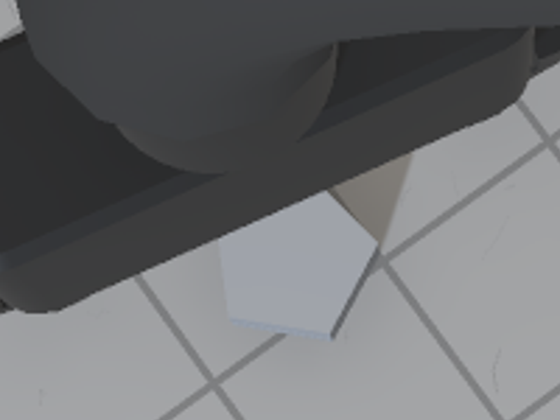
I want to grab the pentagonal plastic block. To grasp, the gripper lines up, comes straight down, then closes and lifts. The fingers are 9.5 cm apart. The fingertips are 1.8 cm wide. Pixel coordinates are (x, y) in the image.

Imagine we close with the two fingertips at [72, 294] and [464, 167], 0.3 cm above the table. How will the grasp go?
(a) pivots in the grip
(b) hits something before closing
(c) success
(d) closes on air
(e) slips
c
